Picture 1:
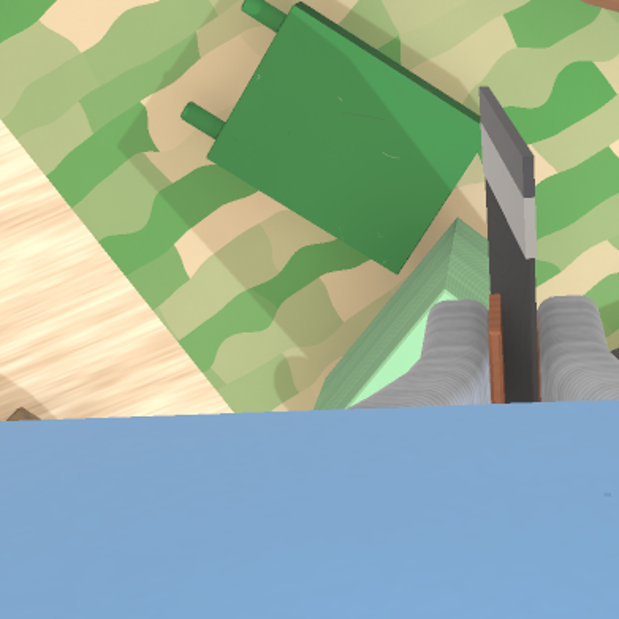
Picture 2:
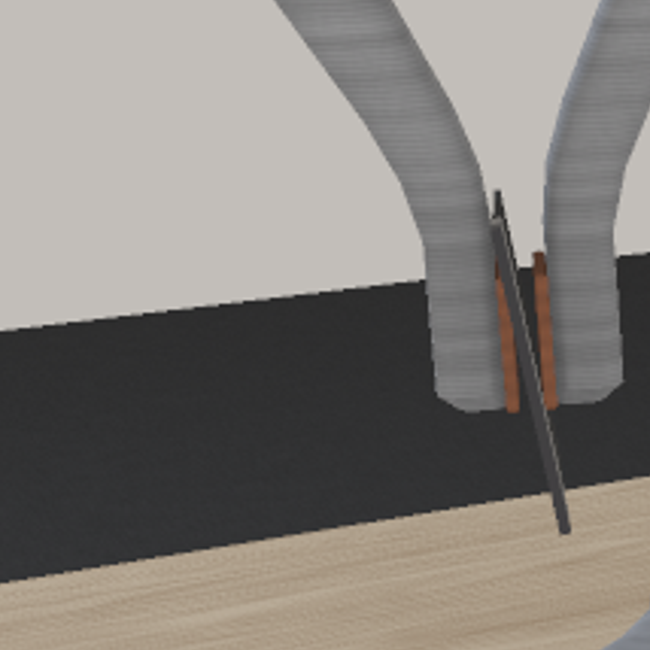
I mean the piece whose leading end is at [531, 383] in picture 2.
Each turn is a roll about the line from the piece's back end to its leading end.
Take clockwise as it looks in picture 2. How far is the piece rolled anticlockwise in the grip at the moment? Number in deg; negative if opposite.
8
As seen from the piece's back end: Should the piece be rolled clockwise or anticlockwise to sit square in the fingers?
anticlockwise
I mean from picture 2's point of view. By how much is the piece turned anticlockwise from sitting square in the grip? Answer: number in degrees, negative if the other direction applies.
8
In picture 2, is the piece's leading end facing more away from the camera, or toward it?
toward
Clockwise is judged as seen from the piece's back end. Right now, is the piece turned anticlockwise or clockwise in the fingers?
clockwise
